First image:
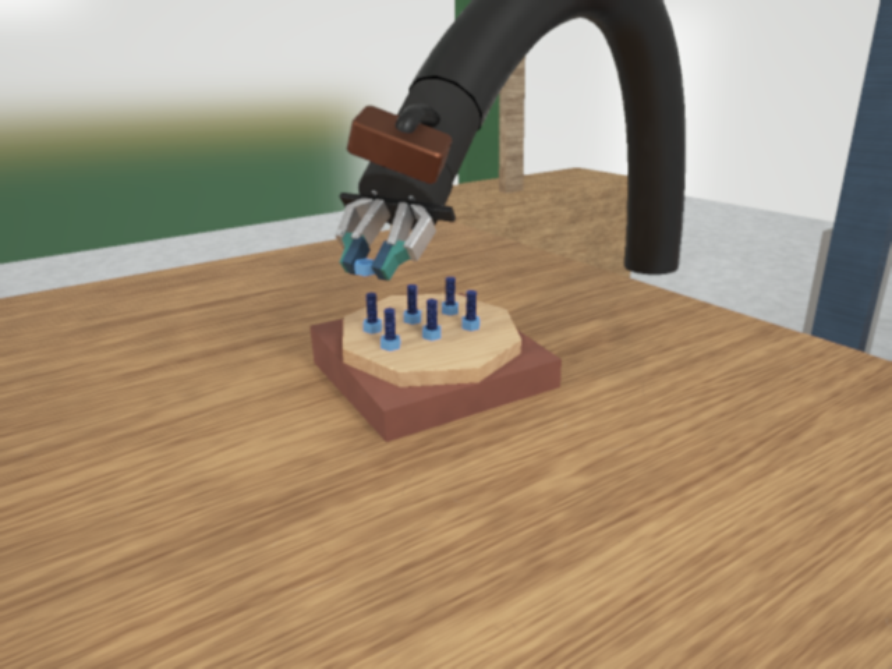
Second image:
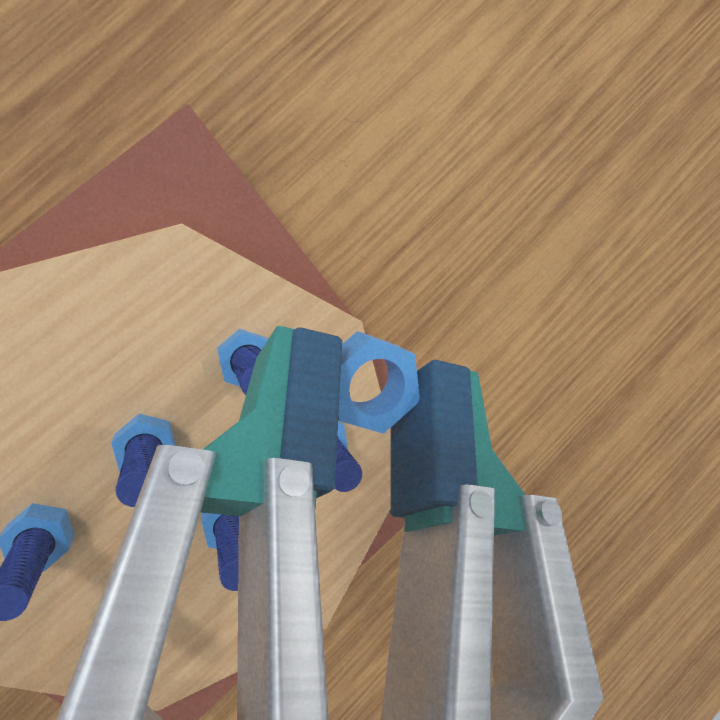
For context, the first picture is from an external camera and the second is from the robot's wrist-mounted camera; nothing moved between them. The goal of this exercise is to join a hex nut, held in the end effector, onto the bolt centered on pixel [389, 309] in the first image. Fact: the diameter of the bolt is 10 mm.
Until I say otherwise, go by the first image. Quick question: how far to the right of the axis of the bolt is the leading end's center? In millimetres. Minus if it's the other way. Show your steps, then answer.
Leading end at x=366, y=272, bolt at x=389, y=309
Gap along the axis ≈ 35.7 mm
Pushed straight on, it lands at x=368, y=313
Its miss has a component of 21.4 px to the left
Scale that way ≈ 1.22 px/mm
Offset = 21.4 / 1.22 = 17.5 mm
So: -17.5

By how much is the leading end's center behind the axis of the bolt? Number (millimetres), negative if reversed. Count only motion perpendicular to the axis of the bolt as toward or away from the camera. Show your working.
The first image: leading end at x=366, y=272, bolt at x=389, y=309
The second image: leading end at x=362, y=375, bolt at x=260, y=383
Let g be the gap along the axis, d the offset away from the first image's camera, and s the offset to the right in the first image
s ≈ -17.6 mm
In the first image it looks 30.3 mm out along the axis: 0.91 g + 0.41 d + 0.01 s = 30.3
In the second image it looks 8.3 mm out along the axis: 0.29 g + 0.94 d - 0.17 s = 8.3
Solving: g = 35.9 mm, d = -5.4 mm
So: -5.4
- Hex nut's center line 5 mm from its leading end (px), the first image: x=365, y=266
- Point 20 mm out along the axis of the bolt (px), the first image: x=388, y=287
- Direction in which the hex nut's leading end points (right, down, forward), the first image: [-0.01, 0.90, 0.43]
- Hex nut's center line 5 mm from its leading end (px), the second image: x=371, y=382
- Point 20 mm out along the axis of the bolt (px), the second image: x=272, y=405
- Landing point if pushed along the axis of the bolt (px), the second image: x=318, y=343

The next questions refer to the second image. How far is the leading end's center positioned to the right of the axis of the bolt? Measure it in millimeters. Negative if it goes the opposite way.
15.7

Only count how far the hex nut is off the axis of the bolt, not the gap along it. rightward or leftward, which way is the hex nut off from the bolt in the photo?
rightward
